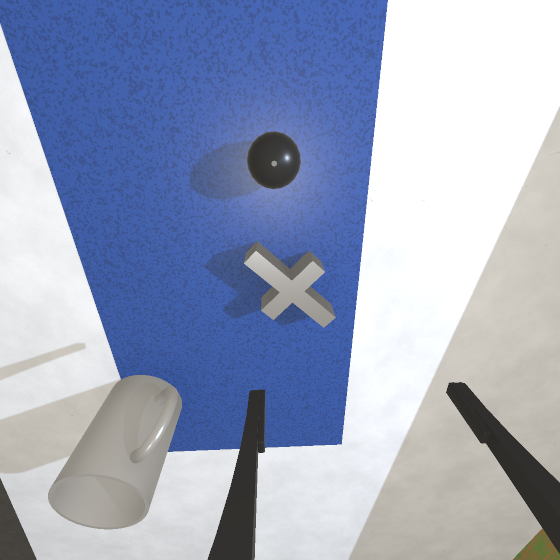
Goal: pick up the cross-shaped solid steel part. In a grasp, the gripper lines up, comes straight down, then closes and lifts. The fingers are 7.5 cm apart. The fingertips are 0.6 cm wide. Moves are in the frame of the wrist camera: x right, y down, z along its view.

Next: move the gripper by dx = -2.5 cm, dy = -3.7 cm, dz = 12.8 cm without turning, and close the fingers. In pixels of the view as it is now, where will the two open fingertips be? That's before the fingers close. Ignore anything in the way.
[243, 291] and [332, 288]

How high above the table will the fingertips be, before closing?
1.9 cm

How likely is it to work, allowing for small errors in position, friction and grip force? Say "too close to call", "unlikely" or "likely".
likely

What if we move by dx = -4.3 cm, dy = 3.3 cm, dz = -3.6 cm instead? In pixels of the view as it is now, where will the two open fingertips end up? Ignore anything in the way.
[109, 554] and [368, 541]

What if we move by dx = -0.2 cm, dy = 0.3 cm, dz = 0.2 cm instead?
[260, 399] and [438, 392]

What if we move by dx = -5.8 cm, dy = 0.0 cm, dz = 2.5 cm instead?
[151, 374] and [302, 368]
